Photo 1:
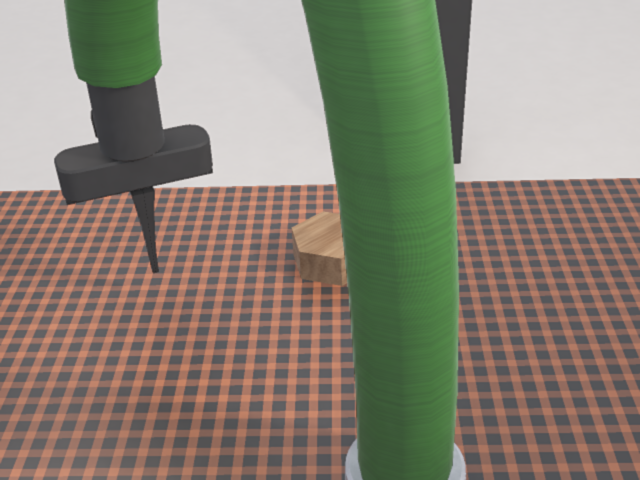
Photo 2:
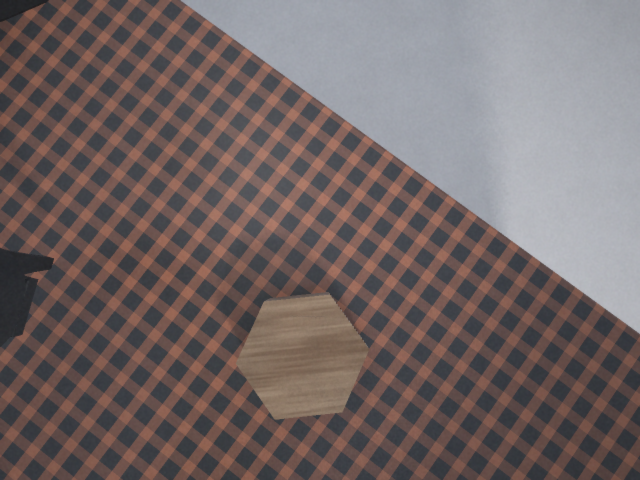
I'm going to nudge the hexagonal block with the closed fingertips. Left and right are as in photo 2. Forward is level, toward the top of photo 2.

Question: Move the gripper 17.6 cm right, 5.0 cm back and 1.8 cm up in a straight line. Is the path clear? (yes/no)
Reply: yes
